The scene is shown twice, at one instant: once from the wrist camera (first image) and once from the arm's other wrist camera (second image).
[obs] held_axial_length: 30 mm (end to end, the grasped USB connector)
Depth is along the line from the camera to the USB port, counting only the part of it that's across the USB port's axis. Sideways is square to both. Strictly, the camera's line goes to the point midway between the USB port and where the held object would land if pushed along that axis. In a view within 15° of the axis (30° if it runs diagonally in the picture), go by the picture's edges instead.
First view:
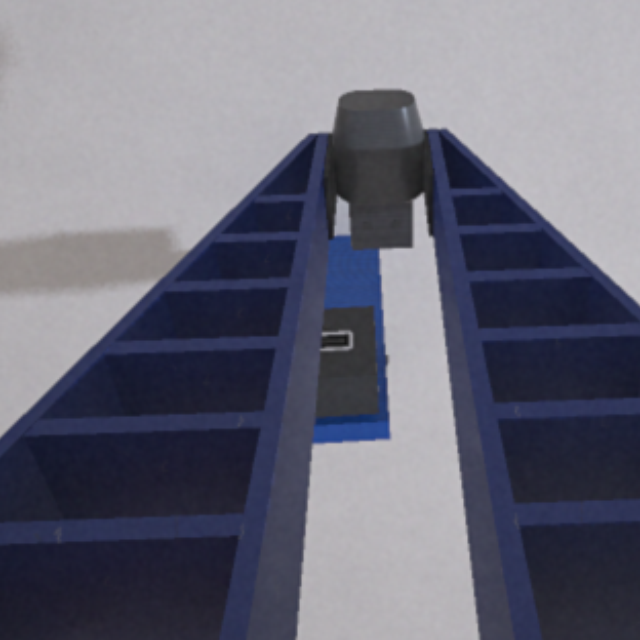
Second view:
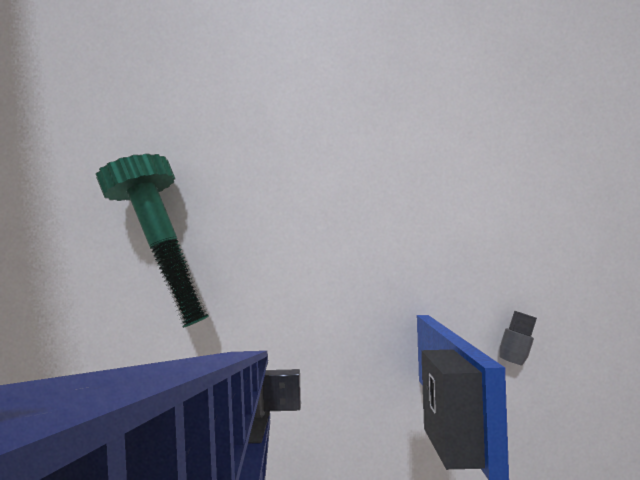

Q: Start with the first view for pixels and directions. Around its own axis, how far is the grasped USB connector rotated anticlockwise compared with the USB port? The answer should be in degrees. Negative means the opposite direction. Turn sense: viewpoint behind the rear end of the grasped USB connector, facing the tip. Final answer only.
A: -2

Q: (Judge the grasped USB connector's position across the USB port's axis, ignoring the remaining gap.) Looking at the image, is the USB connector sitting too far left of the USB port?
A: No

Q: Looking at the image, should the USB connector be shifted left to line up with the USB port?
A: Yes

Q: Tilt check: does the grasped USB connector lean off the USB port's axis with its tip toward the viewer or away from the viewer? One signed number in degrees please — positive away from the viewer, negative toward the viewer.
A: 0

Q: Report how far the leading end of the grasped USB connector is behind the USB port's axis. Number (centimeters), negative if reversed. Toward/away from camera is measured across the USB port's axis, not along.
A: -2.9

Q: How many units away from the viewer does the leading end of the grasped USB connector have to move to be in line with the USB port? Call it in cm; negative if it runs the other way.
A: 2.9
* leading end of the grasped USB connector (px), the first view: (382, 242)
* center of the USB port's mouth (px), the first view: (326, 341)
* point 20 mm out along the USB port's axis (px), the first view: (320, 284)
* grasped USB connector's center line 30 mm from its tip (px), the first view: (376, 101)
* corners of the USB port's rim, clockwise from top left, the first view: (303, 336), (349, 333), (349, 346), (302, 349)
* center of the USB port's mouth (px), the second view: (432, 393)
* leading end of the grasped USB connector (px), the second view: (300, 389)
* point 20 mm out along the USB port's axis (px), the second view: (384, 394)
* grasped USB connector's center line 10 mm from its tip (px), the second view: (270, 390)
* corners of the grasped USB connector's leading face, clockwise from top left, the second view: (300, 368), (301, 403), (300, 411), (299, 374)
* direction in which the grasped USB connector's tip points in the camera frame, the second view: [1.00, -0.03, 0.00]
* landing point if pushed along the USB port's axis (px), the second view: (459, 384)
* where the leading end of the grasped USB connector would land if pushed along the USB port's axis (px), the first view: (390, 422)

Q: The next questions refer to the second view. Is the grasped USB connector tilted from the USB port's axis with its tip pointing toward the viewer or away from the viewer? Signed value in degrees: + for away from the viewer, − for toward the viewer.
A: 0
